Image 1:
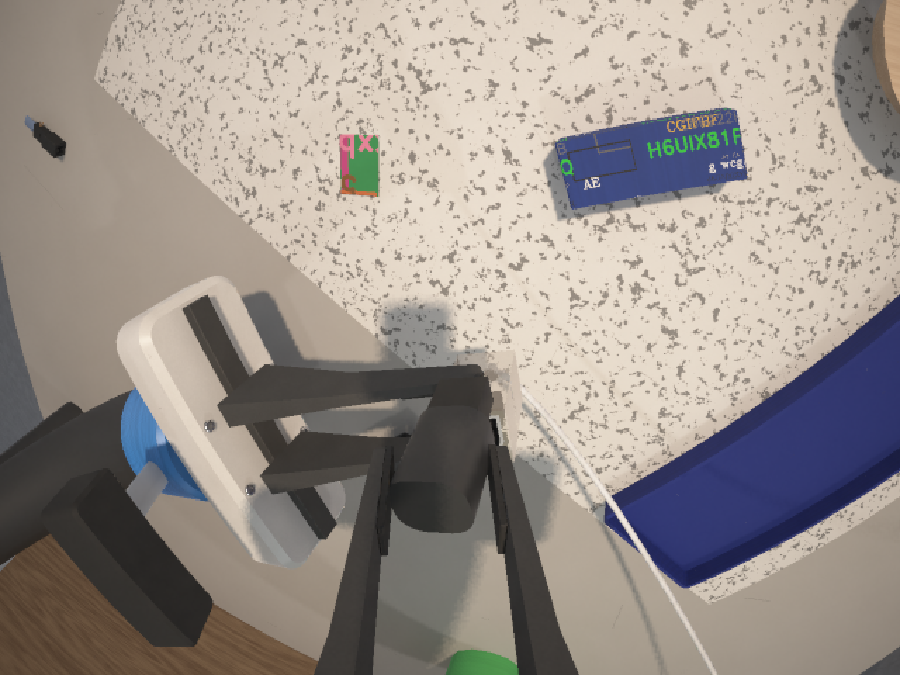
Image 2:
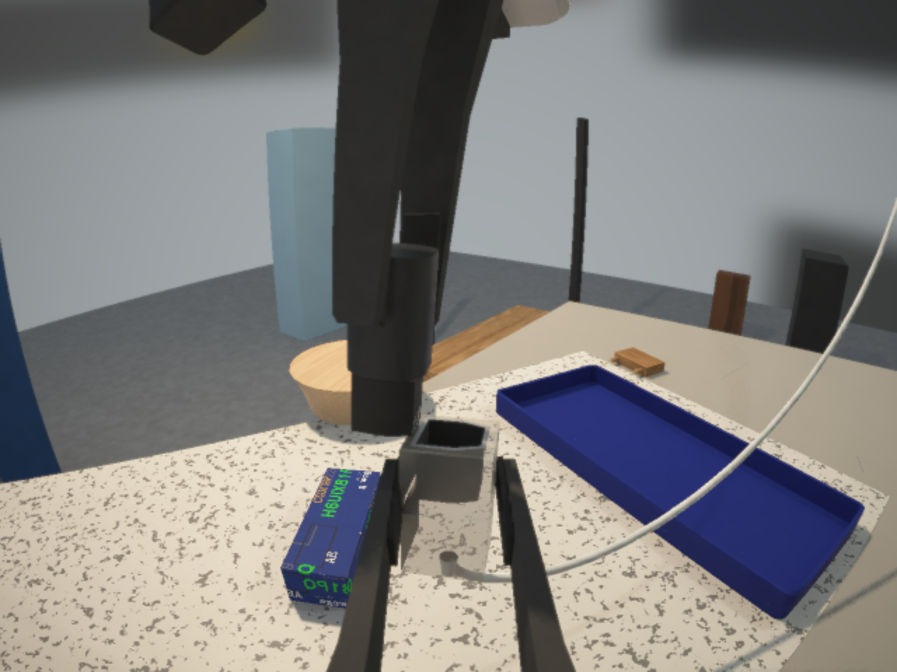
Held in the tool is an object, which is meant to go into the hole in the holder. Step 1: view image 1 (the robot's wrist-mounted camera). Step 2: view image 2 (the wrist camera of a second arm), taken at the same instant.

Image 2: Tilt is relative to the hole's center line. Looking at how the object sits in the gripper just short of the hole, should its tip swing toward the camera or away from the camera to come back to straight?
Its tip should swing 4° toward the camera.
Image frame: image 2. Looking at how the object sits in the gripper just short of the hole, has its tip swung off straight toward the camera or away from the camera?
Its tip has swung 4° away from the camera.
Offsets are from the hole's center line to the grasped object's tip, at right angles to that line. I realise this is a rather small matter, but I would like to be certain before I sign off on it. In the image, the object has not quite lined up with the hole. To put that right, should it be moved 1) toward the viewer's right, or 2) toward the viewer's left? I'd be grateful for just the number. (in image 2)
1
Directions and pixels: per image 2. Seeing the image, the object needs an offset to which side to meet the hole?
The right
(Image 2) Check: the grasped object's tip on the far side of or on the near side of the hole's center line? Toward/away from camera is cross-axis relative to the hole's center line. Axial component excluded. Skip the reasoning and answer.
Far side
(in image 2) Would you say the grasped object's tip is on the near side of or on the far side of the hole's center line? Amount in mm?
4.2 mm to the far side
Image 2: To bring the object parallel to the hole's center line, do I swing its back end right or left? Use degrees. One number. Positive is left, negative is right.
3
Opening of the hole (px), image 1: [476, 438]
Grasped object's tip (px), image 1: [469, 397]
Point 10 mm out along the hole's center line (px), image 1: [470, 460]
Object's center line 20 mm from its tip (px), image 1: [452, 445]
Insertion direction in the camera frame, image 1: [0.19, -0.43, 0.88]
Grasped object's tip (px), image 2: [388, 422]
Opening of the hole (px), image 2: [452, 433]
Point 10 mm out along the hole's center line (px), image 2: [454, 393]
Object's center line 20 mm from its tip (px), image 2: [390, 343]
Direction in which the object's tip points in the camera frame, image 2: [-0.07, 0.96, 0.29]
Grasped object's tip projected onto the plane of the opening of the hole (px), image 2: [388, 425]
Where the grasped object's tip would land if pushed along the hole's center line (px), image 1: [469, 395]
